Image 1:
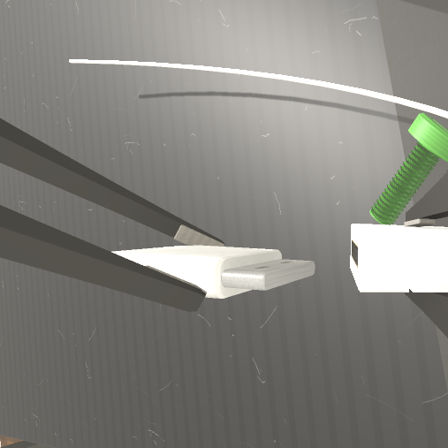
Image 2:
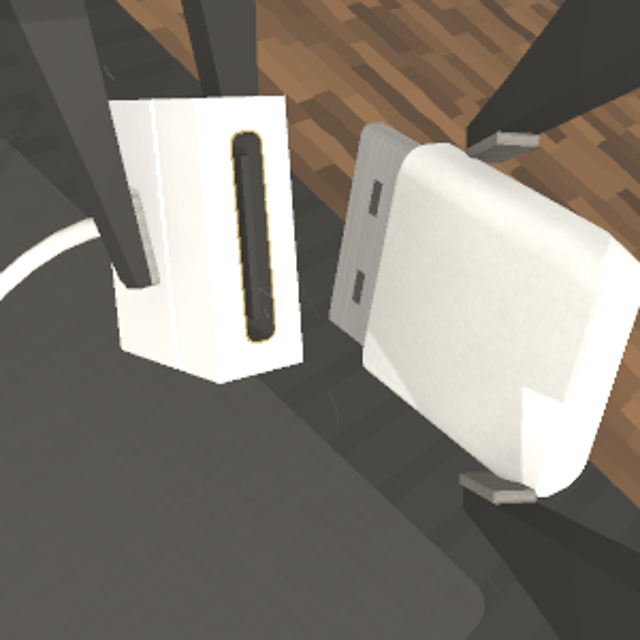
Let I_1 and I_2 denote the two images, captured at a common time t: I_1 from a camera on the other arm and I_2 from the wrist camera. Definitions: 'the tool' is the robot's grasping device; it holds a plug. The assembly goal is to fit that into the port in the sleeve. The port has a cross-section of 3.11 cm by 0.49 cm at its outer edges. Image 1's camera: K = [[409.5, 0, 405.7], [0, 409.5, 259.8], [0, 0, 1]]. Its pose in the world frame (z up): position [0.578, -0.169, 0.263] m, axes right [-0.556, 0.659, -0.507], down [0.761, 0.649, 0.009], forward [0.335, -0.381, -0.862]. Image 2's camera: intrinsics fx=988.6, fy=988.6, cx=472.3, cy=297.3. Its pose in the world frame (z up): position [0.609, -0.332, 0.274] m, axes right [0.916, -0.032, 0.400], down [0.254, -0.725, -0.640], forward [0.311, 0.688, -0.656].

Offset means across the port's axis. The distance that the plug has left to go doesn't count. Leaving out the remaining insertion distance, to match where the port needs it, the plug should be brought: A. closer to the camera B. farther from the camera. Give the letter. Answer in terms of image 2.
A

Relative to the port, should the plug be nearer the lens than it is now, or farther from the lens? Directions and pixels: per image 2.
Nearer

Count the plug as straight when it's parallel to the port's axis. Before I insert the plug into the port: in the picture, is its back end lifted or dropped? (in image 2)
Dropped

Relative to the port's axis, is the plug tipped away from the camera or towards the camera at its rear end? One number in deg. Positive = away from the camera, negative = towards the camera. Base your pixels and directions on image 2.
5

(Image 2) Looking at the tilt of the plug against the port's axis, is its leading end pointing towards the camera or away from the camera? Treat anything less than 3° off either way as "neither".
Towards

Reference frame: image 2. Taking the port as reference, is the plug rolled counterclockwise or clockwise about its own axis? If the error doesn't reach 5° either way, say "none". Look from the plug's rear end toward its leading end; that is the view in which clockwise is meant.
none

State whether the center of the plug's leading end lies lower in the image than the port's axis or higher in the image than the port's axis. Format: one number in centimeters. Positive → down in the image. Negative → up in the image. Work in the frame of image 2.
-0.39

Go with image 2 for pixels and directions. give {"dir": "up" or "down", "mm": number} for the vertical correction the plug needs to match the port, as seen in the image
{"dir": "down", "mm": 3.9}

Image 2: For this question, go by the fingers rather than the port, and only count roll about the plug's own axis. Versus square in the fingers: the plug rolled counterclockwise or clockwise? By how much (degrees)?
13° counterclockwise

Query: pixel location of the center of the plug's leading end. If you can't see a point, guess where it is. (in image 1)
x=292, y=274

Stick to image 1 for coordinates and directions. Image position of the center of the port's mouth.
x=354, y=252

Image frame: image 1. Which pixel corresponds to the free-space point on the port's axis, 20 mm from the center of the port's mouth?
x=280, y=250

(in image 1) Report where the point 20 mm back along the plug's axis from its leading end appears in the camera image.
x=225, y=269

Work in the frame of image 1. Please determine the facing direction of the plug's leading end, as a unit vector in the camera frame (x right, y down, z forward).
[0.98, 0.06, -0.17]

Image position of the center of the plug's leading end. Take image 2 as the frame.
x=355, y=225

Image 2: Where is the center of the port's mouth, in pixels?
x=253, y=238

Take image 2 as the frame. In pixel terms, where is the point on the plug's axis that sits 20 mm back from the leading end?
x=450, y=290

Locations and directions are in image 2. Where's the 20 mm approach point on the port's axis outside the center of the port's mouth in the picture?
x=337, y=251

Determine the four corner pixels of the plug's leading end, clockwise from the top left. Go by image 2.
x=361, y=122, x=387, y=121, x=350, y=316, x=326, y=322

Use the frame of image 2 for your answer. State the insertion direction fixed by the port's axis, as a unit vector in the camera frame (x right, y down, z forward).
[-0.71, -0.13, 0.69]

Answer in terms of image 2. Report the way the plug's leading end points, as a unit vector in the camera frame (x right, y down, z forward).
[-0.68, -0.46, 0.57]

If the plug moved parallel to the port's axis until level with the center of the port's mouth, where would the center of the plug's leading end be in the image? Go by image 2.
x=287, y=217

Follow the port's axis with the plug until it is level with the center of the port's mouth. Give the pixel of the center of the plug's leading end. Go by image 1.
x=354, y=274

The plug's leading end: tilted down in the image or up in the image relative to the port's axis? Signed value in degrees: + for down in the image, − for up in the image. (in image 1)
2

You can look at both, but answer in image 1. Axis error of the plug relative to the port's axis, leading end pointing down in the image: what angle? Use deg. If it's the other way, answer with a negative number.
2
